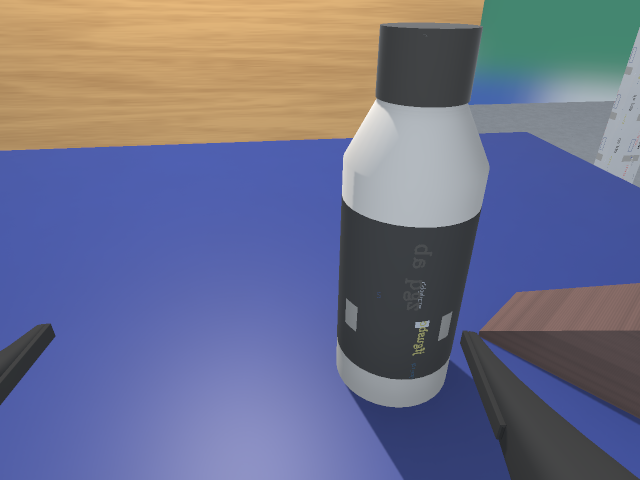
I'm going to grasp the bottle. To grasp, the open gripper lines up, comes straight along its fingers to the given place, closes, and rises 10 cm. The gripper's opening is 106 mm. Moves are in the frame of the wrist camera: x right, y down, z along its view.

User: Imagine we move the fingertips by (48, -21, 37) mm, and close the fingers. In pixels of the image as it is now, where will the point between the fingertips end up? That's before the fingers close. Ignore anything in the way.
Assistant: (410, 249)

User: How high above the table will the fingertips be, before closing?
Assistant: 60 mm

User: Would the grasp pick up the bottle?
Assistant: Yes.
